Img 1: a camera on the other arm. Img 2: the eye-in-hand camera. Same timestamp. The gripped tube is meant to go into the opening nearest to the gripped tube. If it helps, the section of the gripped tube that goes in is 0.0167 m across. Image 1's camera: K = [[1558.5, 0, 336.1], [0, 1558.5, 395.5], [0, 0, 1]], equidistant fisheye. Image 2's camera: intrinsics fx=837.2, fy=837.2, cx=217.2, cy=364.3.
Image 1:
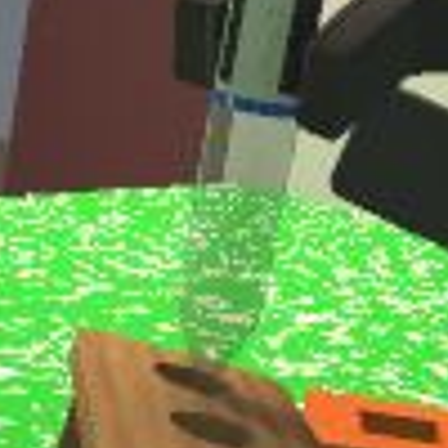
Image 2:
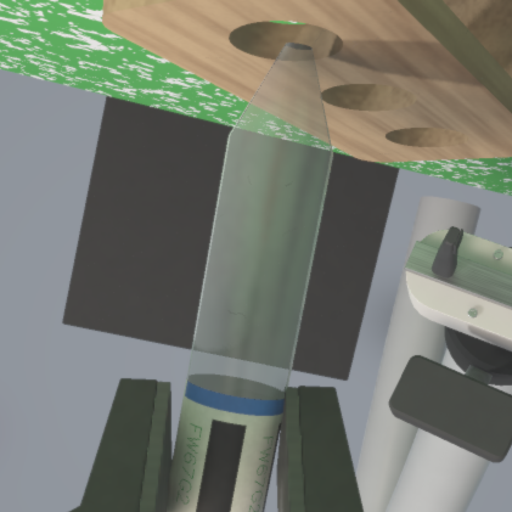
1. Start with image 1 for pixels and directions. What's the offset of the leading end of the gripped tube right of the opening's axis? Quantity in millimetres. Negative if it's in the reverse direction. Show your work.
Leading end at (205, 382), opening at (195, 380)
Gap along the axis ≈ 0.5 mm
Pushed straight in, it lands at (205, 384)
Its miss has a component of 10.0 px right
Scale that way ≈ 5.14 px/mm
Offset = 10.0 / 5.14 = 1.9 mm
Answer: +1.9
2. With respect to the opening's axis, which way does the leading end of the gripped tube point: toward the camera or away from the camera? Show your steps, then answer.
If it were straight, the gripped tube would be seen about 76° from end-on
It's seen about 72° from end-on
Its rear end leans 76 - 72 = 4° toward the camera, so its leading end points away from the camera
Answer: Away
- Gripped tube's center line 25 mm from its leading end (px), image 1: (228, 258)
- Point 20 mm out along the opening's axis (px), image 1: (227, 284)
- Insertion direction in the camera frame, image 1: [-0.32, 0.92, 0.22]
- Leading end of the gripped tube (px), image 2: (298, 46)
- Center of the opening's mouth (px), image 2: (285, 42)
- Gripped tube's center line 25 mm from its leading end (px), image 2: (269, 208)
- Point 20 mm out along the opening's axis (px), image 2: (274, 172)
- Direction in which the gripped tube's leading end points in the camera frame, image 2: [0.17, -0.97, -0.17]
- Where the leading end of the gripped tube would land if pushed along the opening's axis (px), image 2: (299, 43)
